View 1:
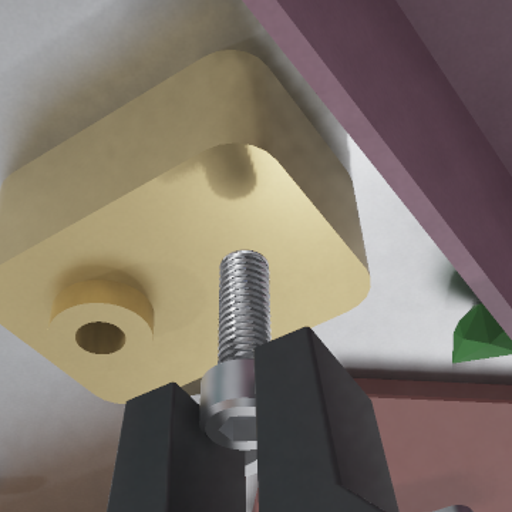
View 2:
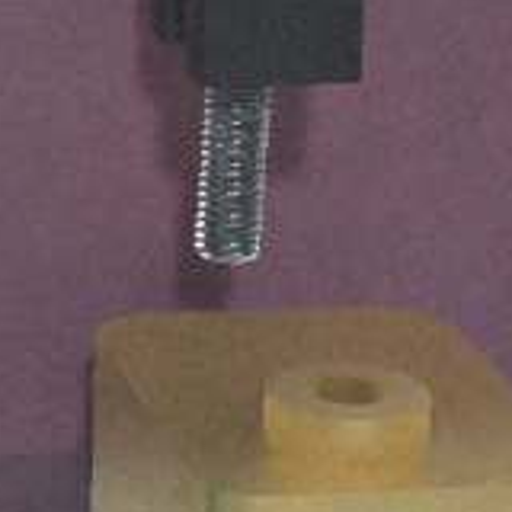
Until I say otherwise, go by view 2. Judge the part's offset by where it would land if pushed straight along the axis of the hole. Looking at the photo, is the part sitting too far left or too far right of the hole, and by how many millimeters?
Too far left, 15.1 mm

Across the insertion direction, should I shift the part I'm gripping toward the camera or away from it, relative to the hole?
I should shift it toward the camera.

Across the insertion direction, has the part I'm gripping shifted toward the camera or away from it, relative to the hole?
It has shifted away from the camera.

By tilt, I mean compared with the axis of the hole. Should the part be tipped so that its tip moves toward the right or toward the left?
Its tip should move toward the right.

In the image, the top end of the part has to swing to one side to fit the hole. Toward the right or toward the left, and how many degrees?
Toward the left, 2°

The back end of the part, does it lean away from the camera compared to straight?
No
